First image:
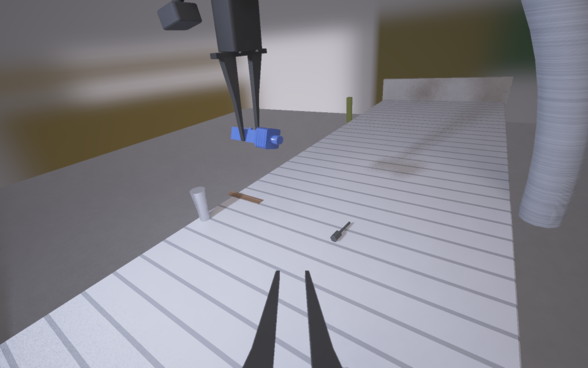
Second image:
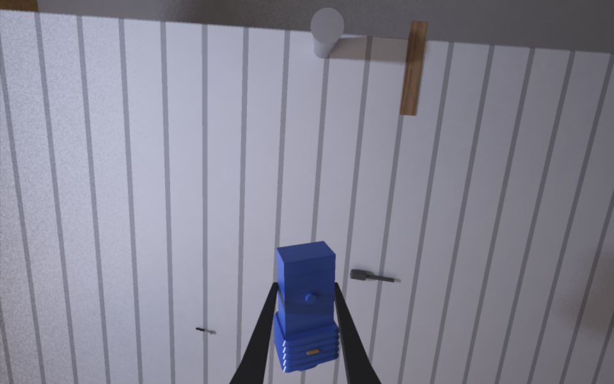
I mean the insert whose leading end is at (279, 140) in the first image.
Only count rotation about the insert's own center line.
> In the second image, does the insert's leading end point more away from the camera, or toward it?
Away

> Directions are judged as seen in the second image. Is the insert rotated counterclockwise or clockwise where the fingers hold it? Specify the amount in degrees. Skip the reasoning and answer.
Counterclockwise, 18°
